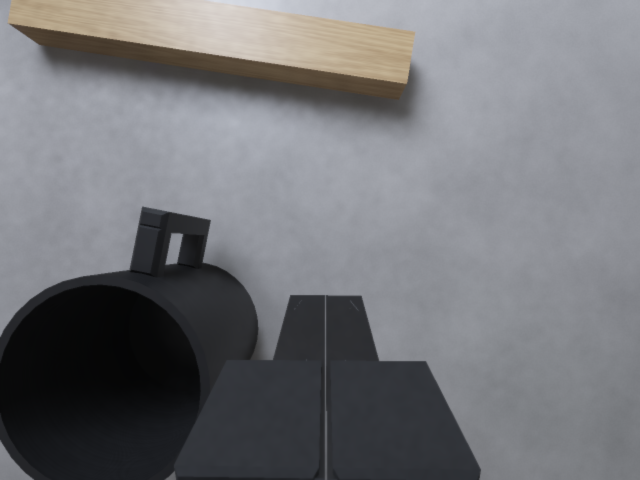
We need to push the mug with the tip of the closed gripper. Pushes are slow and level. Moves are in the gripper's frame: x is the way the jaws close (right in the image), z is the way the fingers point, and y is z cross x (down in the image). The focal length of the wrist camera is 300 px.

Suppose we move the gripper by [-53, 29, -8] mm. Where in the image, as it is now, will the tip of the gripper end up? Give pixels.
[189, 392]

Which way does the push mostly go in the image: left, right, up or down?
left

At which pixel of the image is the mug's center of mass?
[167, 334]

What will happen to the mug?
It slides, and turns clockwise by about 20° (seen from above).

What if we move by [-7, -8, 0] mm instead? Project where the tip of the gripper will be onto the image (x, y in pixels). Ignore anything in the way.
[307, 297]

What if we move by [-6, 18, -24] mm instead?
[306, 402]
